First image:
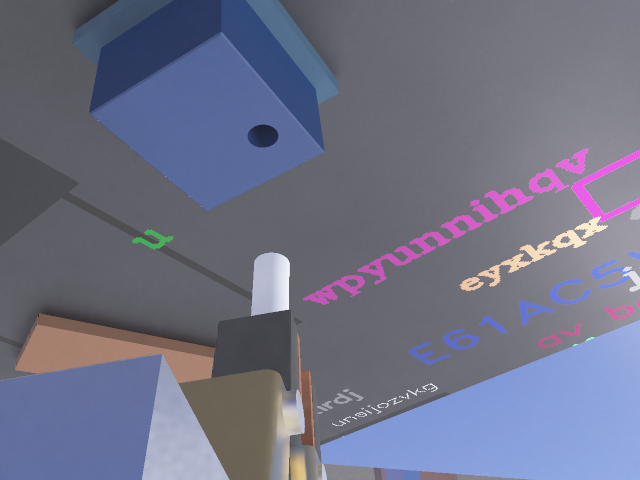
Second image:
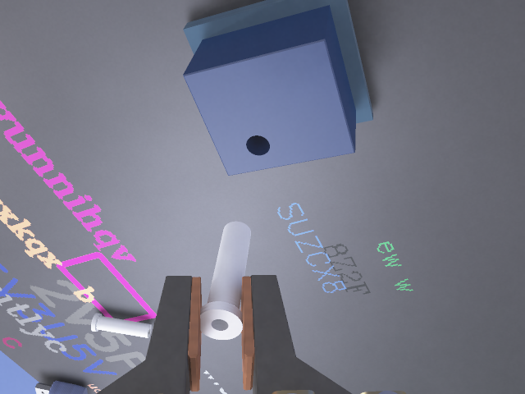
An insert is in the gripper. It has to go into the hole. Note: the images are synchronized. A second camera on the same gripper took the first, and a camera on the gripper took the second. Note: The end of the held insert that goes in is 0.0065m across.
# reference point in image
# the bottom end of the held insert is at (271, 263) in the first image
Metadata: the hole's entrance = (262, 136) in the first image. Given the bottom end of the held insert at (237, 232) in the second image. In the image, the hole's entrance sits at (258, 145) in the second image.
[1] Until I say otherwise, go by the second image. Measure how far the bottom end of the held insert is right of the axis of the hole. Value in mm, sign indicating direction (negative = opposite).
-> 0.5
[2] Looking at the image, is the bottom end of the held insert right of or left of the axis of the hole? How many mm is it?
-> 0.5 mm right
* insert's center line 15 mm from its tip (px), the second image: (228, 278)
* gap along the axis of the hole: 35.0 mm
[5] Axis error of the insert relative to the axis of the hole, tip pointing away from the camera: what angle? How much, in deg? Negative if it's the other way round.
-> 4
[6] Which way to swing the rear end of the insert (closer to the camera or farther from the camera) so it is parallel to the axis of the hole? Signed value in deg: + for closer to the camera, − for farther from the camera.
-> -4
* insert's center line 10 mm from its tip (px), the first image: (270, 308)
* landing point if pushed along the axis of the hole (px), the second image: (259, 146)
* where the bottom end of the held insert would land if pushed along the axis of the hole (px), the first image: (263, 134)
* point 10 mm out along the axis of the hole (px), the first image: (264, 169)
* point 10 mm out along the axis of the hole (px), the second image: (252, 166)
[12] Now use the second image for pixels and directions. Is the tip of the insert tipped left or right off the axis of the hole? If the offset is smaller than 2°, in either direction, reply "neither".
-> left
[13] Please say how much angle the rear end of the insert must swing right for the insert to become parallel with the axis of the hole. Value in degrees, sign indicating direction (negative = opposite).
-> -3
